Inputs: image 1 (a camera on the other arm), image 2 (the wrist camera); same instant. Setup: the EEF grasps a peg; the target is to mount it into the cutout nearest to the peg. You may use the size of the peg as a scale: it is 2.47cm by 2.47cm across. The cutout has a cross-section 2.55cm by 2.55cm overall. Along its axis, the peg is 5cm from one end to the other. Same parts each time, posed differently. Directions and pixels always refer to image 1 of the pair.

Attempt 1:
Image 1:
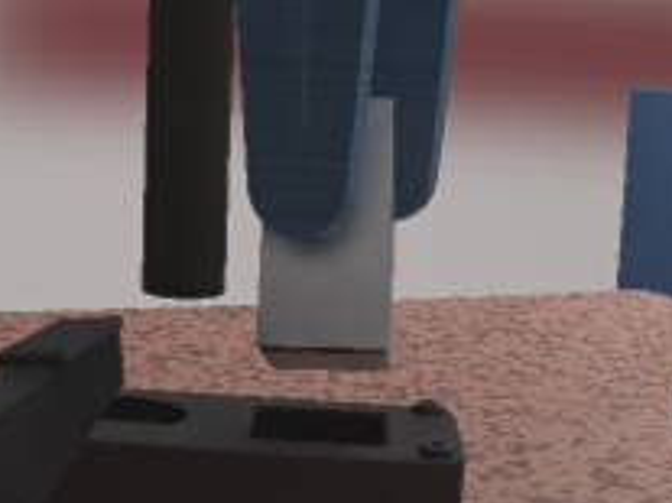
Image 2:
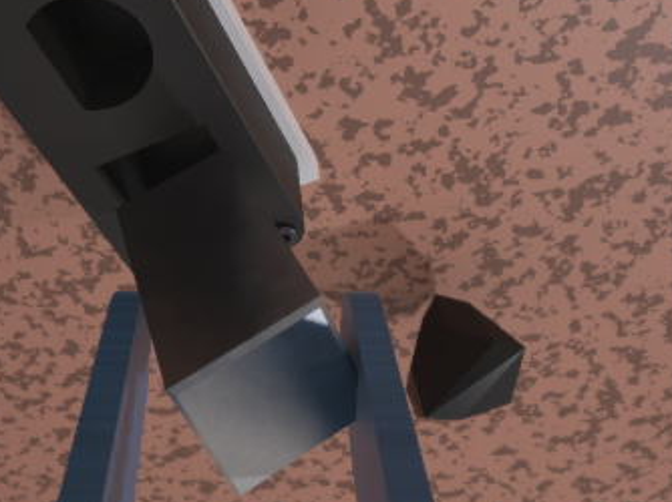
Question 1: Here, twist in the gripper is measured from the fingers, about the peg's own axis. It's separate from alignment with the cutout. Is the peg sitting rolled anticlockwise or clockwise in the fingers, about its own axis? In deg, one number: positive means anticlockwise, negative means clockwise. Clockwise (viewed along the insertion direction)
24
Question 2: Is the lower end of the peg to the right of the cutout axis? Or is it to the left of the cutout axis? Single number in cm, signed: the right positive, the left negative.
0.07
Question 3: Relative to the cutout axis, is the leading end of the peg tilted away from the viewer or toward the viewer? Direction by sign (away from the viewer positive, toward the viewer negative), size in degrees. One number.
-20
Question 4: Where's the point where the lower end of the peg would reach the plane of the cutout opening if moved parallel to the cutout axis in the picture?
[322, 419]
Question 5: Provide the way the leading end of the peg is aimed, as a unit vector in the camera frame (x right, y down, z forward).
[-0.05, 0.97, -0.24]

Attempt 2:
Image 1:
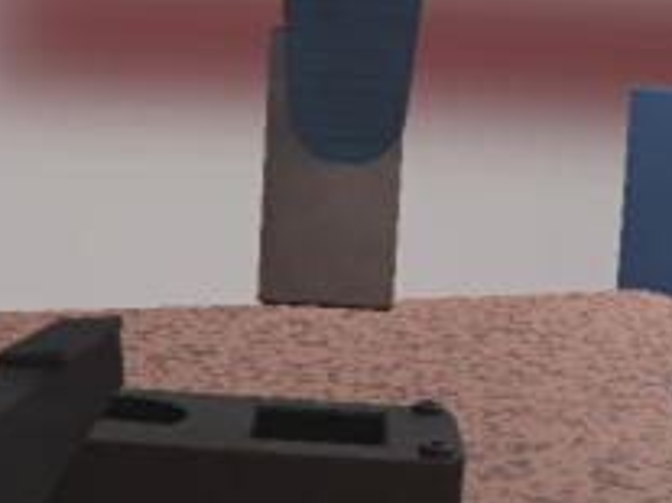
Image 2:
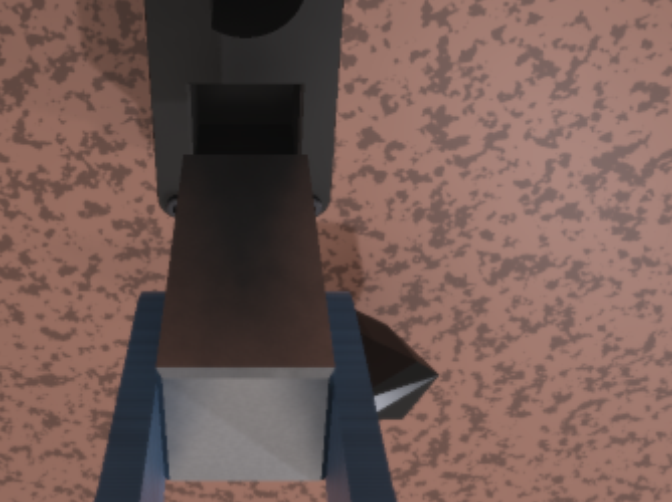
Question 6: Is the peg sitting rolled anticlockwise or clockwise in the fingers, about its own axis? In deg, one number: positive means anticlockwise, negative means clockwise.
0
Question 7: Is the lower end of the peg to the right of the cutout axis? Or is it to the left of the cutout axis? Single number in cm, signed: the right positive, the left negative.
0.00
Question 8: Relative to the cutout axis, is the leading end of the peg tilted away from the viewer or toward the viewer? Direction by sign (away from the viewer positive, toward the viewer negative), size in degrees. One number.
0
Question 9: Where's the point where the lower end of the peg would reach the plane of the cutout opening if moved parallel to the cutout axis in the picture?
[318, 424]
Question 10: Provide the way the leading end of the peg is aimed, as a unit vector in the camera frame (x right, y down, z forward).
[-0.04, 0.99, 0.11]

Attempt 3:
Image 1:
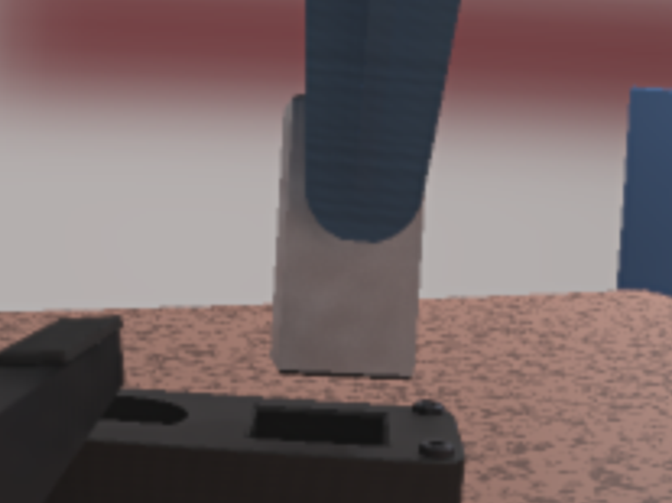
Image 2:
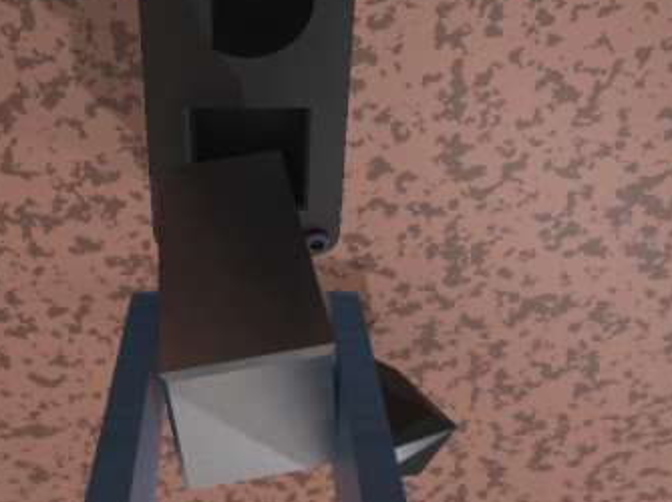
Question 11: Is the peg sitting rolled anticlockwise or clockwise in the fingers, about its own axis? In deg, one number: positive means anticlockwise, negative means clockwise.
6
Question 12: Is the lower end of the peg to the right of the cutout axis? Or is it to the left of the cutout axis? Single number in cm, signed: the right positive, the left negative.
0.32
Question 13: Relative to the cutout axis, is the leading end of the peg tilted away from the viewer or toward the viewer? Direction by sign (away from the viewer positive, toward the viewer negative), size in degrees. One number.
-7
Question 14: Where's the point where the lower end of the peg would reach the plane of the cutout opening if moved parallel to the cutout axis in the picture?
[334, 431]
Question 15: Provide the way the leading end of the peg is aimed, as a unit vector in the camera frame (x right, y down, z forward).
[-0.06, 1.00, -0.01]
